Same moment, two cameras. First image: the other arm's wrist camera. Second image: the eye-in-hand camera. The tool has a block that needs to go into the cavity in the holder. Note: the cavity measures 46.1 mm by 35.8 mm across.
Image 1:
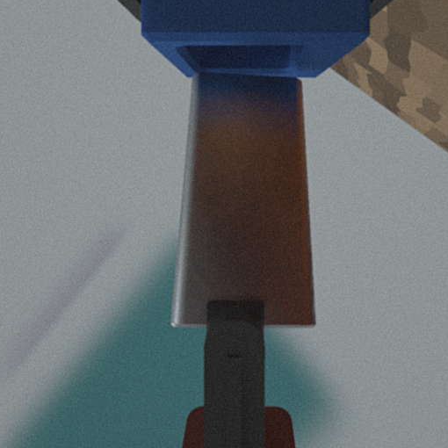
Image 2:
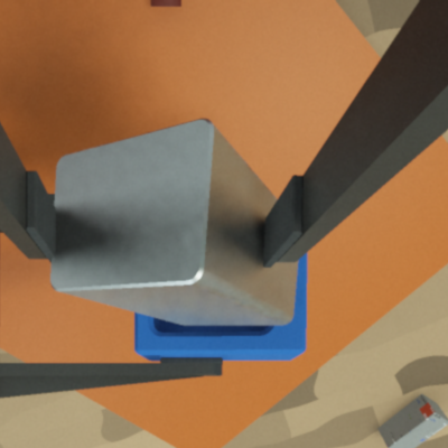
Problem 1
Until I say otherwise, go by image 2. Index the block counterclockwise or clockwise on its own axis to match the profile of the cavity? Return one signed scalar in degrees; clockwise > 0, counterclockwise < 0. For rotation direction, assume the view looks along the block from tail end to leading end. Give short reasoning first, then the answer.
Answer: Across its leading end, its midline runs from (231,323) to (238,230)
Matched to the cavity, that would run from (234,323) to (235,230)
So it's rolled about 4° clockwise
Final answer: -4

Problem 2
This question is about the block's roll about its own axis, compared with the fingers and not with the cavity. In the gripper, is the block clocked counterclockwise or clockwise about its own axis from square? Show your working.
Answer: Across its leading end, its midline runs from (231,323) to (238,230)
Square in the fingers, that would run from (234,323) to (235,230)
So it's rolled about 4° clockwise
Final answer: clockwise

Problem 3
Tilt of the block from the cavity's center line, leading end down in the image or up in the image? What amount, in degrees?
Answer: up, 1°

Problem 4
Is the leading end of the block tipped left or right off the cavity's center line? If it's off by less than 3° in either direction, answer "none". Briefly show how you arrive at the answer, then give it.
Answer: Leading end at (235,277)
50 mm back along its center line: (162,236)
If it were straight, that would be at (240,224)
The difference has a component of 78.9 px left
At about 3.85 px/mm, that's 78.9 / 3.85 = 20.5 mm
Its tail end leans asin(20.5 / 50) = 24° that way, so its leading end points right
Final answer: right

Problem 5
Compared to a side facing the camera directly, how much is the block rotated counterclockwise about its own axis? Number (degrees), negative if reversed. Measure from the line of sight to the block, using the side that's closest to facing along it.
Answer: 29

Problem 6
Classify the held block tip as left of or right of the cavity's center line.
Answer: right

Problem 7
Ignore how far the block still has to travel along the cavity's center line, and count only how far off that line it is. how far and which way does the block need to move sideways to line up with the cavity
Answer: 9.0 mm left

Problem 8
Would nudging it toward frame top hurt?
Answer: No

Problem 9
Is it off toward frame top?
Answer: No
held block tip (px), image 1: (243,107)
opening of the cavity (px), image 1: (245,62)
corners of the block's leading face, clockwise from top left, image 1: (193,71), (301,77), (279,133), (199,130)
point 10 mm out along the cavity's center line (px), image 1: (245,92)
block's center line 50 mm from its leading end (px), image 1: (240,251)
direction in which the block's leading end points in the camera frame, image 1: [0.01, -0.91, 0.41]
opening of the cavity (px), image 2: (210,286)
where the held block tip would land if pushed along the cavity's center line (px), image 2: (233,287)
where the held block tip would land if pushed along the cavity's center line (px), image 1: (243,67)

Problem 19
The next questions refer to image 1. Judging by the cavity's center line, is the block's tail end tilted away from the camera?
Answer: no
